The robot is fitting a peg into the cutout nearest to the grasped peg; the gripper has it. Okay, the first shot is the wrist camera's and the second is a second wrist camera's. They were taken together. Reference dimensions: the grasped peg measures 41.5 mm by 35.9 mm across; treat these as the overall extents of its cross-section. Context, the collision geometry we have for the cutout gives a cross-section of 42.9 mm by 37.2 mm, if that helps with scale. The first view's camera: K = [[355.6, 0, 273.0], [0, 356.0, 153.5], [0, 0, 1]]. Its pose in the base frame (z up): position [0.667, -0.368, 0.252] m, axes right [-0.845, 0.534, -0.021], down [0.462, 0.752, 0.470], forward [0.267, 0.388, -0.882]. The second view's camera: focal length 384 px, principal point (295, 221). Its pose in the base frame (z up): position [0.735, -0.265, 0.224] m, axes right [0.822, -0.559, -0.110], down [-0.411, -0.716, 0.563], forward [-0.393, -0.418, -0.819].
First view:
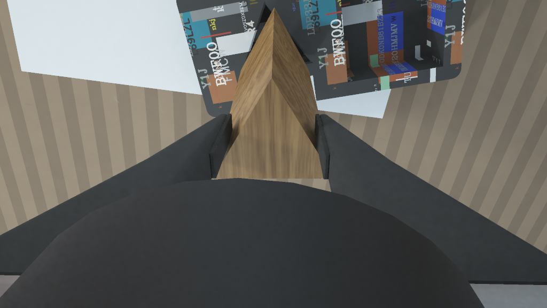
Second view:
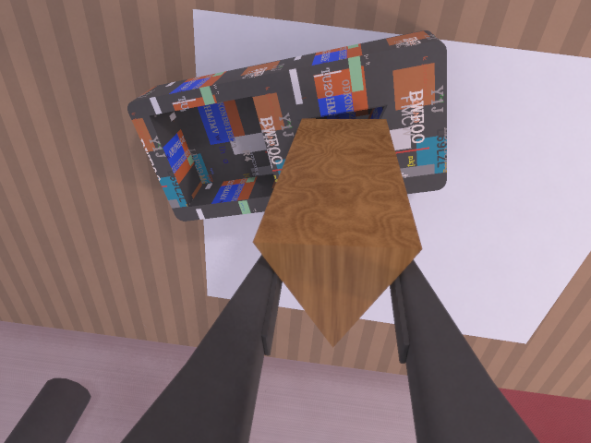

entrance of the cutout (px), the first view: (272, 47)
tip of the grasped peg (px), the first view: (274, 50)
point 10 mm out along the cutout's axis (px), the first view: (272, 51)
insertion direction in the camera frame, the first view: [0.02, -0.47, 0.88]
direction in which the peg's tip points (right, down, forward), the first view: [0.01, -0.53, 0.85]
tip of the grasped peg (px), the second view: (342, 142)
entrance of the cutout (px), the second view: (345, 136)
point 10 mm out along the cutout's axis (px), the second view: (345, 144)
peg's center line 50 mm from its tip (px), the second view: (340, 183)
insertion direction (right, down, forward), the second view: [0.11, -0.56, 0.82]
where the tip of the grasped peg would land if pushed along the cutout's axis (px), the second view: (342, 136)
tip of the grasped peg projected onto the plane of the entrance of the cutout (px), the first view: (274, 47)
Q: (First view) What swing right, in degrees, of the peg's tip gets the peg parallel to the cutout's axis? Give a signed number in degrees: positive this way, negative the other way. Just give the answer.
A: 1
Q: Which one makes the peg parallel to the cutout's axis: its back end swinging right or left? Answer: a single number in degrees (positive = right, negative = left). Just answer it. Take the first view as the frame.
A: -1
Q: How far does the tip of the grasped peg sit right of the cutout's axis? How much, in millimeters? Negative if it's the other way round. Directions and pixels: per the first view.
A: 1.2
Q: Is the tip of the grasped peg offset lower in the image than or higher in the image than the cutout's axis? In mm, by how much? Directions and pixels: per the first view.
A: 0.0 mm
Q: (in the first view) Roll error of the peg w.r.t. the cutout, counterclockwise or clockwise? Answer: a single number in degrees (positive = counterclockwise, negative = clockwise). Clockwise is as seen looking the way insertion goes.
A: -10
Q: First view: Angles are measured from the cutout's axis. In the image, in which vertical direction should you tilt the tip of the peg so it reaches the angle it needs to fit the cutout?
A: Down
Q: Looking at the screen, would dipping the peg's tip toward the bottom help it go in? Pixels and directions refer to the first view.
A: Yes
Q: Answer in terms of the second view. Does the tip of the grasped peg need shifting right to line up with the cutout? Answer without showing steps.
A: yes
